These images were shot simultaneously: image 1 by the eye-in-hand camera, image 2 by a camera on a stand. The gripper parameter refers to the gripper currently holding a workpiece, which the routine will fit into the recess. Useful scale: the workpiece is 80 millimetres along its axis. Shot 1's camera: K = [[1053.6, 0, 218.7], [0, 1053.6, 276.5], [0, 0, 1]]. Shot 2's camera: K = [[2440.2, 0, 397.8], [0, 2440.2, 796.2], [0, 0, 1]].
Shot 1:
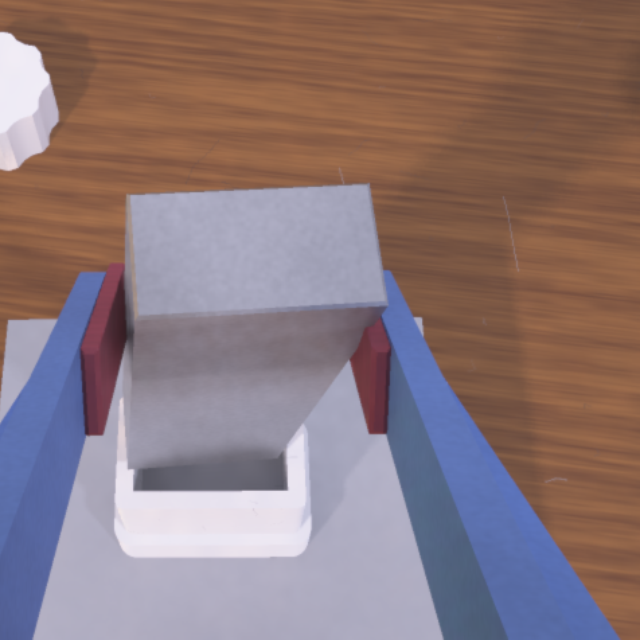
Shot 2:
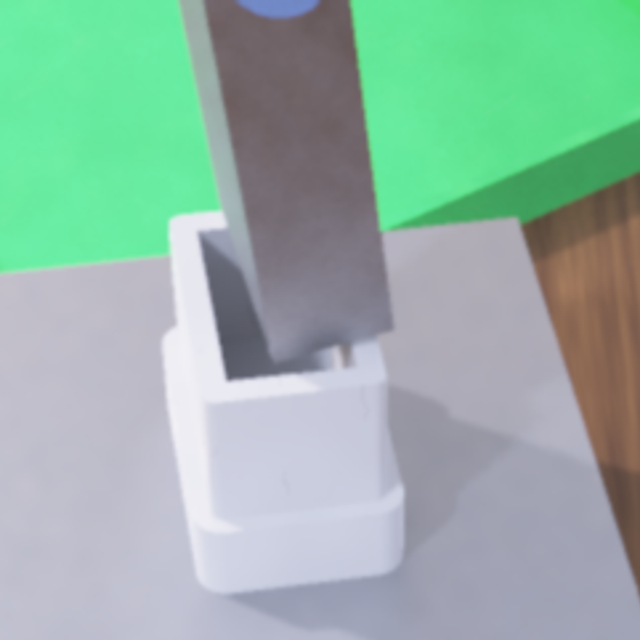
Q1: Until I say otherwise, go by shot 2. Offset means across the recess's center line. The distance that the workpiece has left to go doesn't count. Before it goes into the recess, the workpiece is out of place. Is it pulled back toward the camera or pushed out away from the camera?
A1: Pushed out
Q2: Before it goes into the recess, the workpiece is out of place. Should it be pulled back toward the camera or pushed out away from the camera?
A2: Pulled back
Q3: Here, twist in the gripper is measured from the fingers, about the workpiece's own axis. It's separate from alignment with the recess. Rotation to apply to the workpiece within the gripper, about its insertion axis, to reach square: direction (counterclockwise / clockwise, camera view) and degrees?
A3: clockwise, 5°
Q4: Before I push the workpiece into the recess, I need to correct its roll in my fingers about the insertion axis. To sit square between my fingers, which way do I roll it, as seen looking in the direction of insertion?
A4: Clockwise
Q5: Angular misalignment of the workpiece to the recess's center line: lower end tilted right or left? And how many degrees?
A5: Right, 6°
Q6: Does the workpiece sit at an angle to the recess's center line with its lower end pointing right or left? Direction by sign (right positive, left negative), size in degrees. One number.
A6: 6
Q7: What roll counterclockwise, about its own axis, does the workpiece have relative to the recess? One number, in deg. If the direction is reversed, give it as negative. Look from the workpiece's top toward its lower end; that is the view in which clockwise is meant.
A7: 6
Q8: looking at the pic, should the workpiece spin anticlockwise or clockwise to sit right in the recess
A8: clockwise
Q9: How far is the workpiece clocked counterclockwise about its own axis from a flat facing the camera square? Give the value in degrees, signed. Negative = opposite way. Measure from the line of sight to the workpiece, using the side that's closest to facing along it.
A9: 7
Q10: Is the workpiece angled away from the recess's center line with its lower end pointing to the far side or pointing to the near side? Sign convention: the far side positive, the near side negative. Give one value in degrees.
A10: 7
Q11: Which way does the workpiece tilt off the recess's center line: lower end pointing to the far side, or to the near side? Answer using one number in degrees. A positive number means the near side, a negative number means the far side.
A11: -7
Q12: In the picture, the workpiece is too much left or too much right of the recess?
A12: Too much right
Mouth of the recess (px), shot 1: (210, 450)
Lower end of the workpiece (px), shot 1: (199, 424)
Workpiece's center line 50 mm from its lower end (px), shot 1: (227, 337)
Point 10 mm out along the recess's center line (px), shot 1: (209, 431)
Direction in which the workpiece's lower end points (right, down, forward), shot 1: [-0.09, 0.35, 0.93]
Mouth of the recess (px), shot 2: (274, 297)
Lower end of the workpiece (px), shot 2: (305, 267)
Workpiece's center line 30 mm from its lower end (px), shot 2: (270, 60)
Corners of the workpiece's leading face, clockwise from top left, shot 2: (219, 205), (335, 174), (394, 332), (274, 365)
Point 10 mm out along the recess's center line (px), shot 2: (271, 225)
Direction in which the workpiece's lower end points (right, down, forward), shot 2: [0.09, 0.52, 0.85]
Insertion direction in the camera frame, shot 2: [0.00, 0.62, 0.78]
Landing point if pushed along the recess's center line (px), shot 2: (305, 282)
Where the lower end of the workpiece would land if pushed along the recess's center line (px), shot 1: (199, 428)
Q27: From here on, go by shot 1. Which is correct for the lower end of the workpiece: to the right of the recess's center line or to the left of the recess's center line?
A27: Left
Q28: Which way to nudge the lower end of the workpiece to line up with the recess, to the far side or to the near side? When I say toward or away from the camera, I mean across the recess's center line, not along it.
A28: Near side
